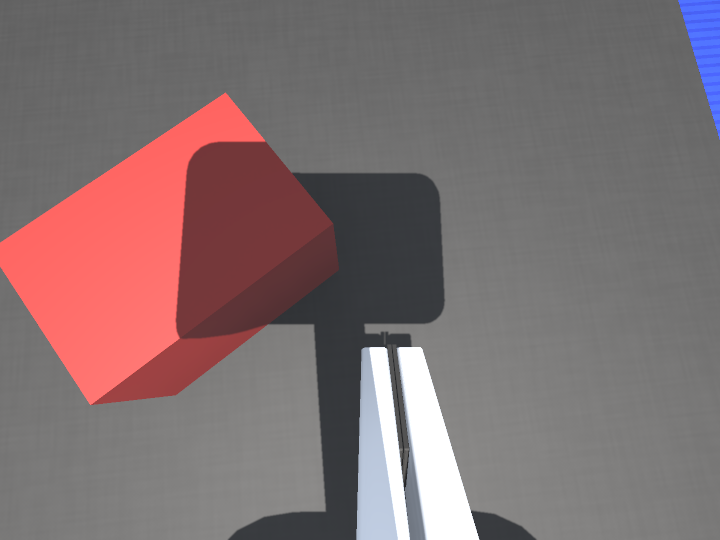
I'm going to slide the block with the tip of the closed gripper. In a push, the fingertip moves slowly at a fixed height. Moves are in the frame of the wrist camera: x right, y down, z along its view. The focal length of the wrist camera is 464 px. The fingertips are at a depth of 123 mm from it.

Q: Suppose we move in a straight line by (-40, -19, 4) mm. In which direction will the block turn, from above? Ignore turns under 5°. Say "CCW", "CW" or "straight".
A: straight

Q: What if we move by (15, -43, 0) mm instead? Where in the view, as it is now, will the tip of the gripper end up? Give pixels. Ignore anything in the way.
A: (448, 197)

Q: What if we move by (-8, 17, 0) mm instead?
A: (360, 427)

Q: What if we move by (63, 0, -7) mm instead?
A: (646, 367)

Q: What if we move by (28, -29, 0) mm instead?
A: (498, 250)

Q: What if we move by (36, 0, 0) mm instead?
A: (526, 361)
